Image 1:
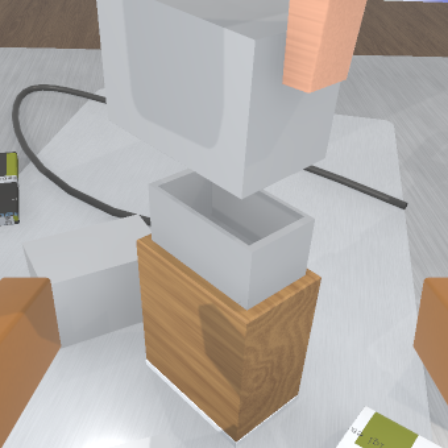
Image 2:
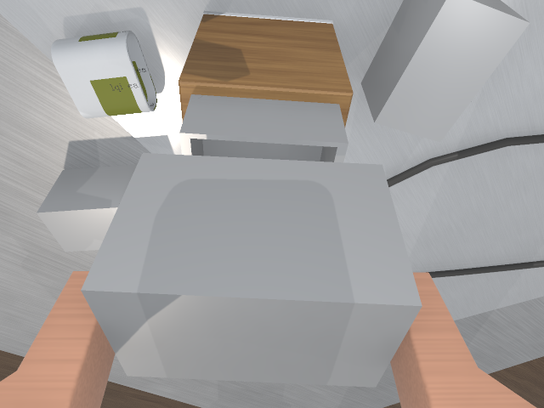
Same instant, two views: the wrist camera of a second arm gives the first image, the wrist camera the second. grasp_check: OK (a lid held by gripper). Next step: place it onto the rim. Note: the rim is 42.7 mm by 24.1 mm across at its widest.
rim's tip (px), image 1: [229, 200]
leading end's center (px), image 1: [213, 139]
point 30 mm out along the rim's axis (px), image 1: [234, 92]
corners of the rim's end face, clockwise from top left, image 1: [148, 184], [211, 159], [315, 218], [252, 252]
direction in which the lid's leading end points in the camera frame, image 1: [-0.07, 0.72, 0.69]
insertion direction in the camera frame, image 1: [-0.05, 0.73, 0.68]
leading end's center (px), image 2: [261, 209]
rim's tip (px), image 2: [262, 174]
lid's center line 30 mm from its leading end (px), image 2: [252, 334]
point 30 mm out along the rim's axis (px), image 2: [259, 263]
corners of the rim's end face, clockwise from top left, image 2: [179, 132], [348, 143], [331, 210], [187, 202]
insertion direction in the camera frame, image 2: [0.00, -0.70, 0.72]
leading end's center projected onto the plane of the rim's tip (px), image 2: [263, 155]
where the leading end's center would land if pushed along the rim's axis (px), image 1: [212, 208]
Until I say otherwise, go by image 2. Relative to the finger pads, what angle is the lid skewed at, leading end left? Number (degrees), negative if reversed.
-3
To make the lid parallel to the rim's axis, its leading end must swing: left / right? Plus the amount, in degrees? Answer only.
left, 1 degree
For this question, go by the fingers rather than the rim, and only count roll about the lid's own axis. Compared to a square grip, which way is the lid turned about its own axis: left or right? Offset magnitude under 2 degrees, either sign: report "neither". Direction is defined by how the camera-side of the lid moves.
neither
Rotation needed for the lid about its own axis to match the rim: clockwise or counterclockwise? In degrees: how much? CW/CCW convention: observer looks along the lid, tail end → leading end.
clockwise, 2 degrees
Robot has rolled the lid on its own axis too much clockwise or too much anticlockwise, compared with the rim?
anticlockwise
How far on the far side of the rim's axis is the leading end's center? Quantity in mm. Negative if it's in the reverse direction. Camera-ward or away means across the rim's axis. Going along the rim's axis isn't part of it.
-6.5
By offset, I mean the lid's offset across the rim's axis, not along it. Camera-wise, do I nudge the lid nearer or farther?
farther
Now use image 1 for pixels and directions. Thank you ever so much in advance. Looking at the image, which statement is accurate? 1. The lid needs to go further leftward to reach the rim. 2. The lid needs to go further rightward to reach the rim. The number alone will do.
2
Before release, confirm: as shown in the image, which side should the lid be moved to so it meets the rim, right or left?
Right
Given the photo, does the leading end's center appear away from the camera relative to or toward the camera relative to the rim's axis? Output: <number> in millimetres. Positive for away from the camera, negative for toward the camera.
-4.5
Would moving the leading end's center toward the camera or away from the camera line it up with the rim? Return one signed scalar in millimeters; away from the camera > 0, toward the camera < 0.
4.5
